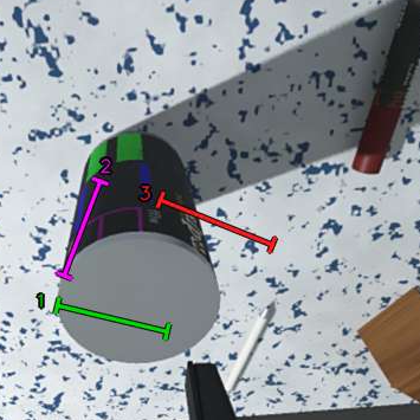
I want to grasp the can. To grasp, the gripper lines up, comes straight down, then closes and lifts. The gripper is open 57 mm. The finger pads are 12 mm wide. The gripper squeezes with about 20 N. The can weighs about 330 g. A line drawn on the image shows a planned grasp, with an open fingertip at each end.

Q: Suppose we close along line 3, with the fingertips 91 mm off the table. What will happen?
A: A finger hits the can on the way in.
